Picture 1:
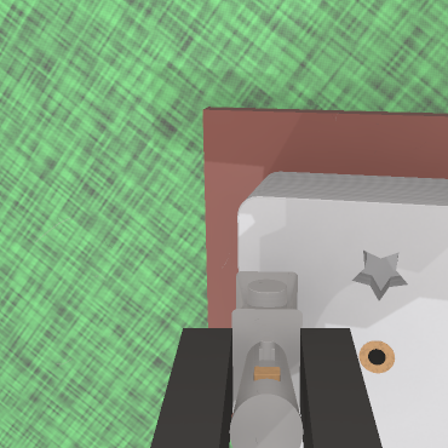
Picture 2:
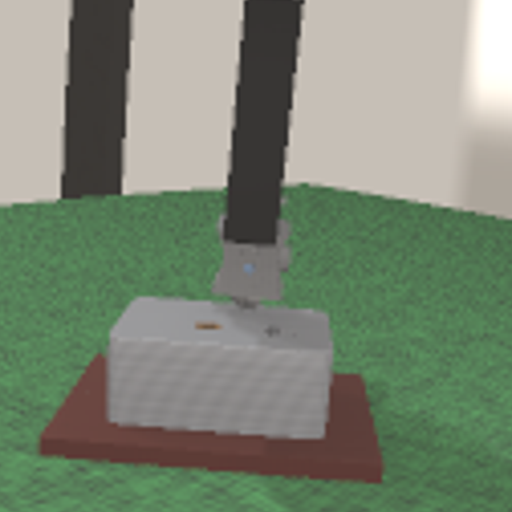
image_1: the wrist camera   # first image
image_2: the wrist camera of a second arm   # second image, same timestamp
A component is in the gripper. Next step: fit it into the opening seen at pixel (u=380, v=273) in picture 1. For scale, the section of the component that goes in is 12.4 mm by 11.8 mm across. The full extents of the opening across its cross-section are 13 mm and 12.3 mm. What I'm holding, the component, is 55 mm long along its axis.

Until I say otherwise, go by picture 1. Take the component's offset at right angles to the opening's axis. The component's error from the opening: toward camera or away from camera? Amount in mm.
Away from camera, 18.1 mm.
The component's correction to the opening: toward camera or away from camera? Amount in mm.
Toward camera, 18.1 mm.
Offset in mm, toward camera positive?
-18.1 mm
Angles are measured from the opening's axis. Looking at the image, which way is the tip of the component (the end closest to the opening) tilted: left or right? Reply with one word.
left
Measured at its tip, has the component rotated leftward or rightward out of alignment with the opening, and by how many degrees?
Leftward, 11°
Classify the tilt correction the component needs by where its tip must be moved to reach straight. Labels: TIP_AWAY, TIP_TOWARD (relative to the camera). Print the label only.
TIP_TOWARD
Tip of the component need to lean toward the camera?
Yes
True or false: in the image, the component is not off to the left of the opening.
False
